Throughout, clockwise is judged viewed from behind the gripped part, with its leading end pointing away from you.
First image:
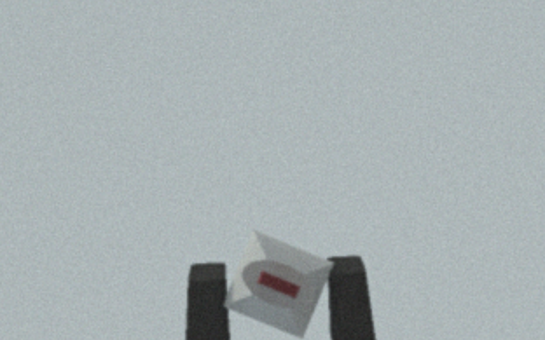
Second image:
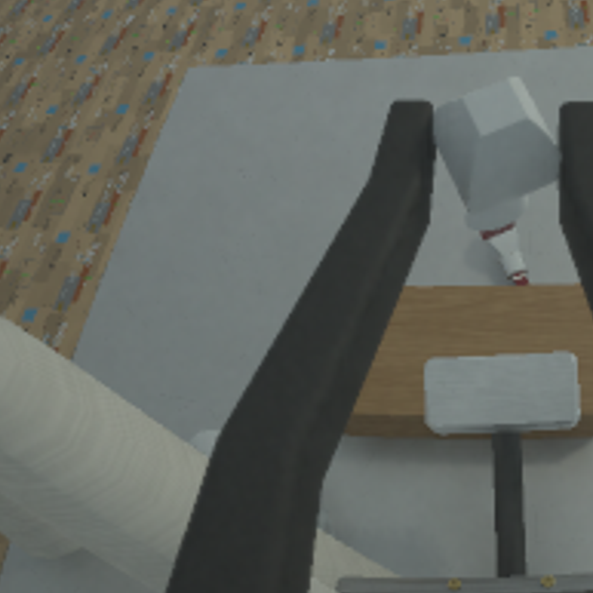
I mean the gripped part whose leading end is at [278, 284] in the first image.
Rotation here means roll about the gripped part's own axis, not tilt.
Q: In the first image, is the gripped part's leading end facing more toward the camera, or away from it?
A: Toward

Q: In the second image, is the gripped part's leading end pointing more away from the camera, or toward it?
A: Away

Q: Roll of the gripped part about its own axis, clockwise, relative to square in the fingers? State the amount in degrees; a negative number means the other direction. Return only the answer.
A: -25

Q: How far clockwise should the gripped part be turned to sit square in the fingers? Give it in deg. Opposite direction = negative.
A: 25
